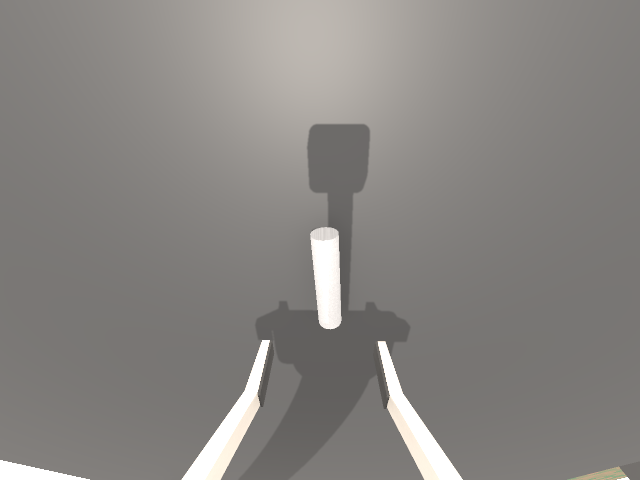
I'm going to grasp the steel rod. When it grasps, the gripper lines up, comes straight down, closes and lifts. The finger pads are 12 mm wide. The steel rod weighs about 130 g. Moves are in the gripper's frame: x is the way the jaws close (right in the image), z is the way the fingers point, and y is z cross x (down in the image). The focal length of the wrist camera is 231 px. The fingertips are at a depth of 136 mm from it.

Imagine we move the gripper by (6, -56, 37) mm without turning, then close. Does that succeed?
Yes.

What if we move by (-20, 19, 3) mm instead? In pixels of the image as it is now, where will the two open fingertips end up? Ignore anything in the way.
(247, 360) and (338, 361)

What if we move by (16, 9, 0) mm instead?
(301, 356) and (399, 358)

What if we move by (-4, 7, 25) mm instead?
(275, 320) and (360, 320)
